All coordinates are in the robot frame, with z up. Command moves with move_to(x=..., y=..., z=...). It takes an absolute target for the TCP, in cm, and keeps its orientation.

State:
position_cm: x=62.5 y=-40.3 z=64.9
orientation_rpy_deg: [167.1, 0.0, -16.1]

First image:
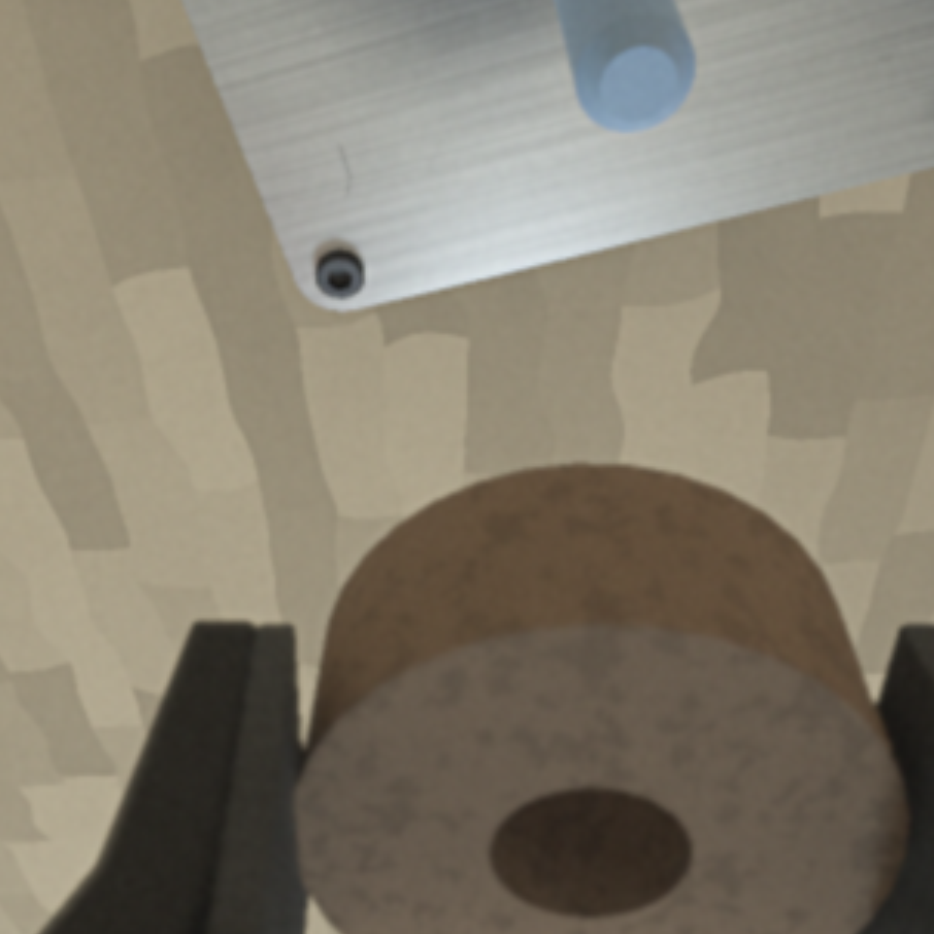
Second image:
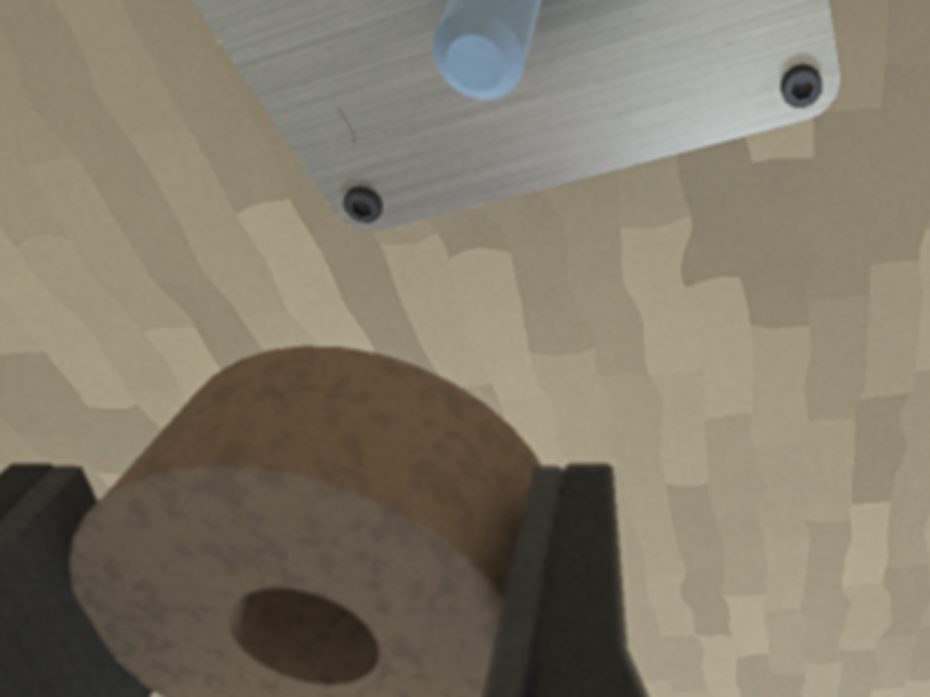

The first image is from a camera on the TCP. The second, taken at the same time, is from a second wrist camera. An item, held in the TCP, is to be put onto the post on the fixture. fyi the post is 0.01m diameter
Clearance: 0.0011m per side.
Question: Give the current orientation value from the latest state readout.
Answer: [167.1, 0.0, -16.1]
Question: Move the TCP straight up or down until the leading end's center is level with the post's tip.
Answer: move_to(x=62.5, y=-40.3, z=60.6)
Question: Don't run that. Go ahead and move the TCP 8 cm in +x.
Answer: move_to(x=70.5, y=-40.3, z=64.9)
